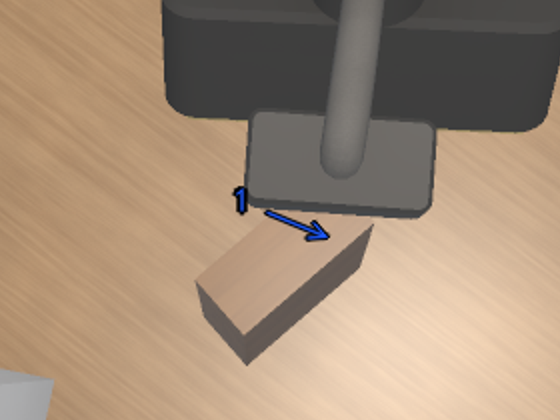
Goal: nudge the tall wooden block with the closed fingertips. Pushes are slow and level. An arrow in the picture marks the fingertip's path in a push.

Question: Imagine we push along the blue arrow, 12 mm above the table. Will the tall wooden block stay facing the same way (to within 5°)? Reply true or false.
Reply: false
